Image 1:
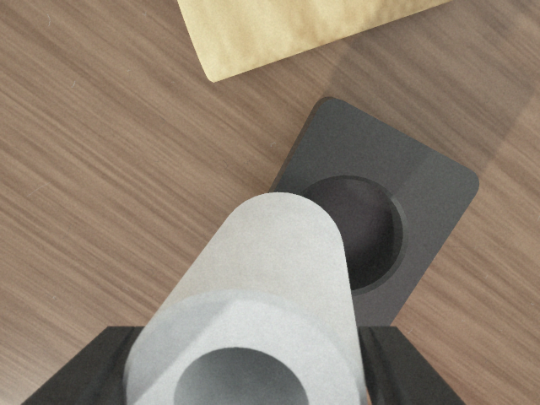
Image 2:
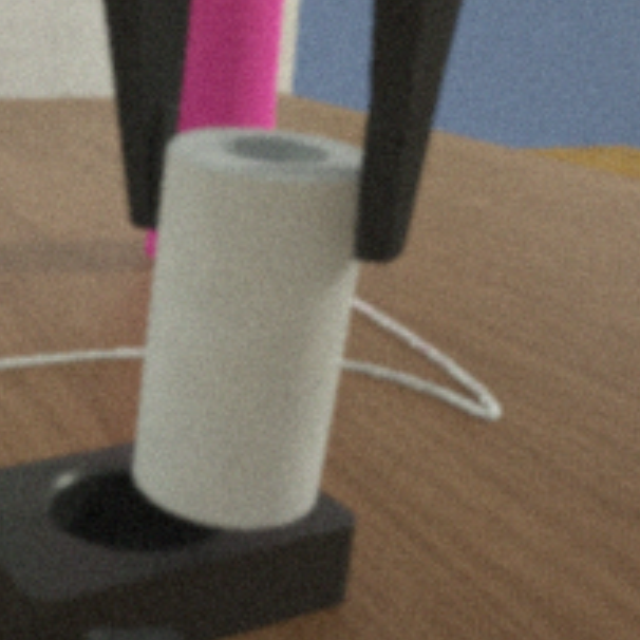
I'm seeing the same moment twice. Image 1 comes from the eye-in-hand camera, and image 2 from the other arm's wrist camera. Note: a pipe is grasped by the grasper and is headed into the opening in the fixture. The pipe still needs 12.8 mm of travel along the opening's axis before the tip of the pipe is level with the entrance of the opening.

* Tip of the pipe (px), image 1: (279, 254)
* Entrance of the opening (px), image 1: (344, 238)
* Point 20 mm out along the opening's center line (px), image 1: (352, 261)
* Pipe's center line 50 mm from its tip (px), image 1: (258, 340)
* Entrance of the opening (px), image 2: (135, 504)
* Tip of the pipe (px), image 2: (223, 478)
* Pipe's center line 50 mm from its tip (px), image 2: (256, 253)
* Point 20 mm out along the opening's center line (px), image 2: (139, 423)
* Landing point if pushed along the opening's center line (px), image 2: (219, 531)
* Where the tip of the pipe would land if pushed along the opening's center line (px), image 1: (280, 240)

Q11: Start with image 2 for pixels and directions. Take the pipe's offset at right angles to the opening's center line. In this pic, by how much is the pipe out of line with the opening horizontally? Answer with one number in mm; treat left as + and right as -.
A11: -18.8 mm

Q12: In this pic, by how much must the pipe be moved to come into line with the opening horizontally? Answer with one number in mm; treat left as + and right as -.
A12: +18.8 mm

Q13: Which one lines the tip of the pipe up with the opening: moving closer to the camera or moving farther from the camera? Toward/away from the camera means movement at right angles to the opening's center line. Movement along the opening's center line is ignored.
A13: Farther

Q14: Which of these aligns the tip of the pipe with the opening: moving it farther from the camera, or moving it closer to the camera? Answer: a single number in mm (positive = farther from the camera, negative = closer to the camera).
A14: 8.9

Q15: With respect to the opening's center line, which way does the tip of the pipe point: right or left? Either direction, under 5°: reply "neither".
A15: neither

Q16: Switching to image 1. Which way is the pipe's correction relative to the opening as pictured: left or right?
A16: Right

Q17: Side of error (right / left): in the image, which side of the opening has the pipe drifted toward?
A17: Left
